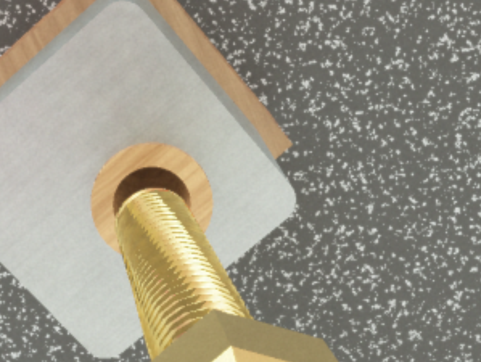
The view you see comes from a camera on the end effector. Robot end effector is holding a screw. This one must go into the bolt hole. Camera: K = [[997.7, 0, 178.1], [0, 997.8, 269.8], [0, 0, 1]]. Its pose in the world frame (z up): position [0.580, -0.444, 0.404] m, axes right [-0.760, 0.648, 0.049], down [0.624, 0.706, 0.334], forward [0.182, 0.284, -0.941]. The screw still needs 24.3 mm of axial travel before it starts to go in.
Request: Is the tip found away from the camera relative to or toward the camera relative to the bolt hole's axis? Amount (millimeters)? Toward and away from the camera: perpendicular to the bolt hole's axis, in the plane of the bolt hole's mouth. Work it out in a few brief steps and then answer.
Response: Tip at (154, 224), bolt hole at (152, 204)
Gap along the axis ≈ 24.3 mm
Pushed straight in, it lands at (151, 198)
Its miss has a component of 6.0 px toward the camera
Scale that way ≈ 3.56 px/mm
Offset = 6.0 / 3.56 = 1.7 mm
Answer: 1.7 mm toward

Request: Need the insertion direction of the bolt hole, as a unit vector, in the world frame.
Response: [0.00, 0.00, -1.00]

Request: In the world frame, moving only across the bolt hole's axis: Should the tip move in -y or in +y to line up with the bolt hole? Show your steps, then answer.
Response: Move right ≈ 0.0 mm, along [-0.81, 0.59, 0.00]
Move away from the camera ≈ 1.7 mm, along [0.59, 0.81, 0.00]
y: 0.0 × 0.59 + 1.7 × 0.81 = 1.4 mm
Answer: +y

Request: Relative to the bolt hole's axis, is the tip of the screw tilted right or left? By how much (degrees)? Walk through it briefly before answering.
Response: Tip at (154, 224)
50 mm back along its center line: (183, 296)
If it were straight, that would be at (160, 297)
The difference has a component of 23.5 px right
At about 4.98 px/mm, that's 23.5 / 4.98 = 4.7 mm
Its back end leans asin(4.7 / 50) = 5° that way, so its tip points left
Answer: 5 deg left

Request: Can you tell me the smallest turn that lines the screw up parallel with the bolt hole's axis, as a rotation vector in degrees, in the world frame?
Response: [4, 4, 0]

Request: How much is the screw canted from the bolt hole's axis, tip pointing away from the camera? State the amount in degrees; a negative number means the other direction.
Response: 0

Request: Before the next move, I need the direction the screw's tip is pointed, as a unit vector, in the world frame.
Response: [0.07, -0.06, -1.00]

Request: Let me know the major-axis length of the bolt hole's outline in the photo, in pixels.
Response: 78

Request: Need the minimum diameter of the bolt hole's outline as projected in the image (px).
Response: 75

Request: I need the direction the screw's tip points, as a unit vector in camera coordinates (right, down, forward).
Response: [-0.14, -0.33, 0.93]

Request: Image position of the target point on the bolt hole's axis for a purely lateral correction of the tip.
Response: (154, 231)
